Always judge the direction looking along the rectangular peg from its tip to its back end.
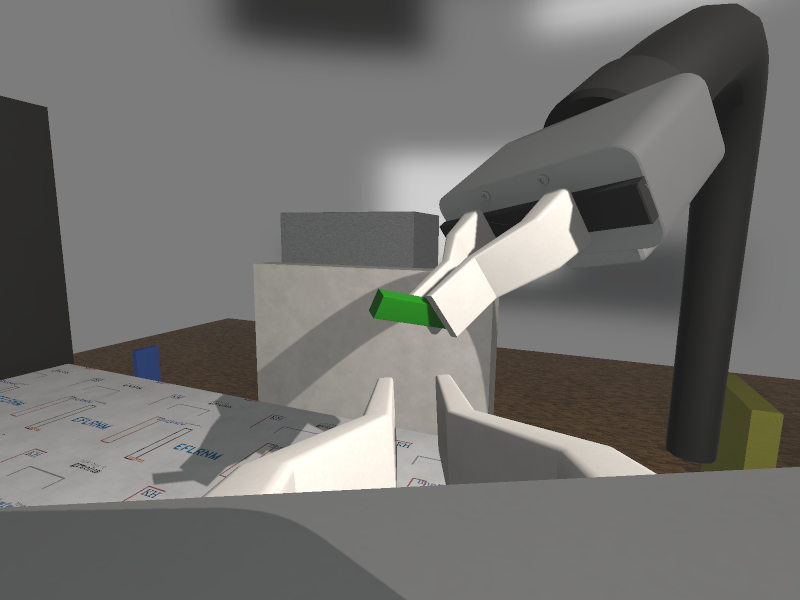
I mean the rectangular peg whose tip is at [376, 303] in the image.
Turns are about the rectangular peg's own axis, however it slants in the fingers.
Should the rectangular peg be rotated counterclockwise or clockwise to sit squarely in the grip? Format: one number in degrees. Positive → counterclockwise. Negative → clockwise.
31
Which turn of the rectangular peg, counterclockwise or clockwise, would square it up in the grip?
Counterclockwise
